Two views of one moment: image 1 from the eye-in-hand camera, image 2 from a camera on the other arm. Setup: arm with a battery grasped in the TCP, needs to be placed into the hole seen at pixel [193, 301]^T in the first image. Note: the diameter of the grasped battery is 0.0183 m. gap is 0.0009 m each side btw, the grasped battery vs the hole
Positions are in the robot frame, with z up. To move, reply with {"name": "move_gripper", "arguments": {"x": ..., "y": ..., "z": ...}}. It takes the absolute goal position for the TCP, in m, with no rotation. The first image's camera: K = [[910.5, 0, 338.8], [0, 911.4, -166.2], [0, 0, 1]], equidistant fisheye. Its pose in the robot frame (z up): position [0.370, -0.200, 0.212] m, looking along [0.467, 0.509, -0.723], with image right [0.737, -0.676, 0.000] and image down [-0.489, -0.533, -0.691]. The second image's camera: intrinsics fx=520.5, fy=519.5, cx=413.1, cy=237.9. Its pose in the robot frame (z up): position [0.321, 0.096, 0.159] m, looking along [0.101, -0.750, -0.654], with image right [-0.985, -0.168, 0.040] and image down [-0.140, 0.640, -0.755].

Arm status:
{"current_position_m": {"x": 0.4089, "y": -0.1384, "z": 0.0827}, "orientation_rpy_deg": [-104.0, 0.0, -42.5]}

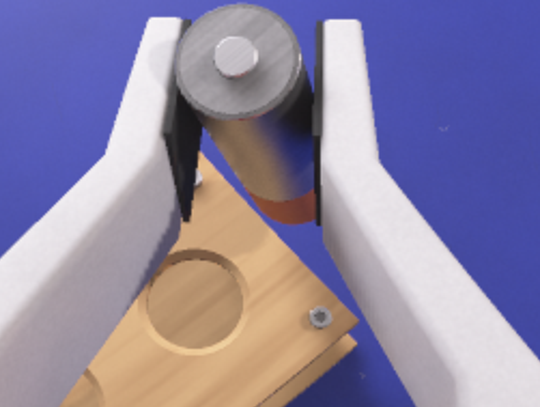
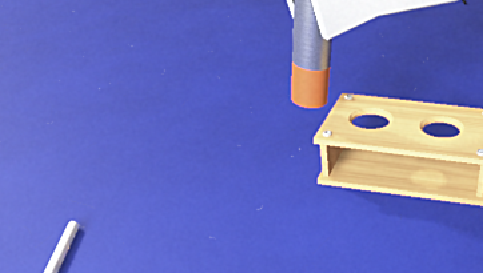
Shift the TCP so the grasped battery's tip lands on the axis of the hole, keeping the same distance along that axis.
{"name": "move_gripper", "arguments": {"x": 0.3776, "y": -0.1424, "z": 0.0827}}

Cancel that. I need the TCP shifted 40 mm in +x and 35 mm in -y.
{"name": "move_gripper", "arguments": {"x": 0.4489, "y": -0.1734, "z": 0.0827}}
